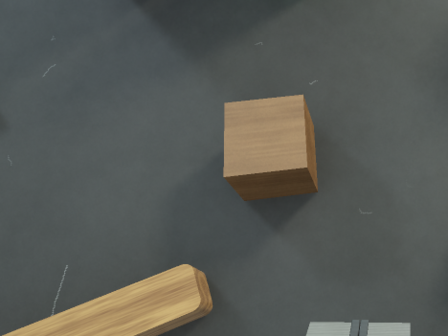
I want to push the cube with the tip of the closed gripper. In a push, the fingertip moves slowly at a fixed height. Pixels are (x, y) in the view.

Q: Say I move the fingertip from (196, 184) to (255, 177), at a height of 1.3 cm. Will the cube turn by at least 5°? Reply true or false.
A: true
